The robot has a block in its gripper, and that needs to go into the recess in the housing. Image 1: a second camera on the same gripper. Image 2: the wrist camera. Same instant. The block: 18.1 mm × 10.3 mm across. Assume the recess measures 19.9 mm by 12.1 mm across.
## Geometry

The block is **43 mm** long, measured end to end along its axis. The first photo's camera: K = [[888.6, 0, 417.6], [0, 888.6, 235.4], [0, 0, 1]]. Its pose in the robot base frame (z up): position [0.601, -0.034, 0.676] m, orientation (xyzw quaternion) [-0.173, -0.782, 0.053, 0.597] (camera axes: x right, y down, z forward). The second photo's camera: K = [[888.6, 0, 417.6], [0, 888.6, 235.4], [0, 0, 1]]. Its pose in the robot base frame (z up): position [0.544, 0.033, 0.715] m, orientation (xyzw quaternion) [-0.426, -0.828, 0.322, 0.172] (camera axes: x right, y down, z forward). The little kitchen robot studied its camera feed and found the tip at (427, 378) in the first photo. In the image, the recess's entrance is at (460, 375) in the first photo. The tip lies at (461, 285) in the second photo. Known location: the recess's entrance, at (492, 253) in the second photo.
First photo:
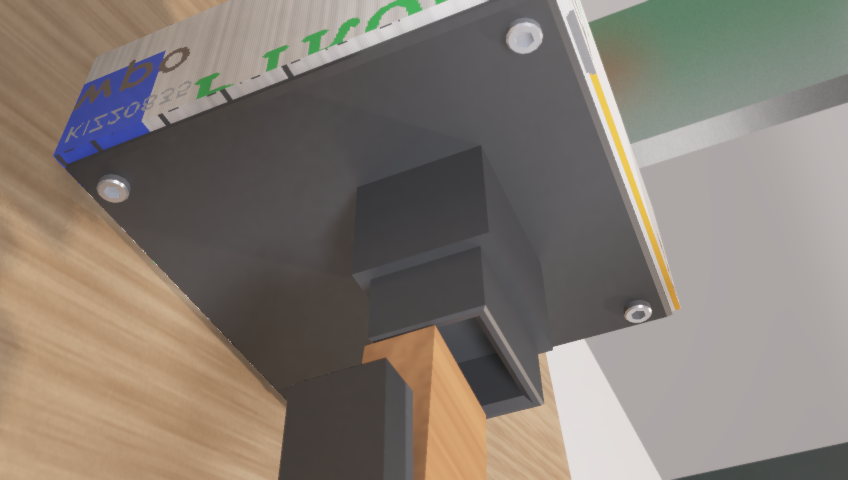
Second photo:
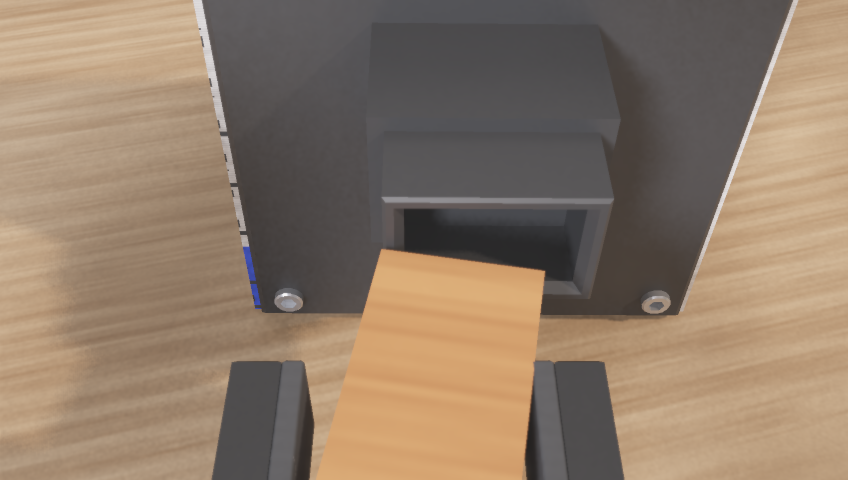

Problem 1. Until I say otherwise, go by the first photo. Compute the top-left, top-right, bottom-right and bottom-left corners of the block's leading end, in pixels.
(371, 344), (432, 326), (479, 409), (422, 425)
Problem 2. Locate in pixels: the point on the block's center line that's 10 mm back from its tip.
(423, 433)
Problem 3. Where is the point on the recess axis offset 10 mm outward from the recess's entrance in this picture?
(463, 436)
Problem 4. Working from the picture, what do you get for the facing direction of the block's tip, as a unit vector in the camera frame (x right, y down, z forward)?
[0.06, -0.58, 0.81]
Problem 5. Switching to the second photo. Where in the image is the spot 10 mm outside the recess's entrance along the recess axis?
(497, 324)
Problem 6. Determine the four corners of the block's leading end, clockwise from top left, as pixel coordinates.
(388, 249), (538, 269), (530, 320), (390, 300)
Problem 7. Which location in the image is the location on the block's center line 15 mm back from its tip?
(440, 395)
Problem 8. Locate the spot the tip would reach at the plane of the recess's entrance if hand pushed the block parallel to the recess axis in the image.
(460, 274)
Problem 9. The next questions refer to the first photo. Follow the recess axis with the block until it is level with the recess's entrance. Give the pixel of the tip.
(426, 368)
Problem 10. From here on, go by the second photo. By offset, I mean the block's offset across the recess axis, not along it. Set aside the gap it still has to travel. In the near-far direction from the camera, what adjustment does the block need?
Move it nearer the camera.
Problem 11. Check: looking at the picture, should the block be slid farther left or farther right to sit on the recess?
Farther right
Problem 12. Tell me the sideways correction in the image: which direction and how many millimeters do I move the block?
Right, 3.7 mm
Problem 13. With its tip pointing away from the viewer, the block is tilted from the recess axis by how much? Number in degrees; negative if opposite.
1
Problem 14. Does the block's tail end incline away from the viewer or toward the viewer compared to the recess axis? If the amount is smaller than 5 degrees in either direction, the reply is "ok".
ok
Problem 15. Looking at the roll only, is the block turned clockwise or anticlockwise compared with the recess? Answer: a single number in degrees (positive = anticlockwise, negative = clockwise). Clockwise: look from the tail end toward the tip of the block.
1
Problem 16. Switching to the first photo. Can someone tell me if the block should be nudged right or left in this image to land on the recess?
It should be nudged right.
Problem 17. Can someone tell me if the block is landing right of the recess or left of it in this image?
It's landing left of it.
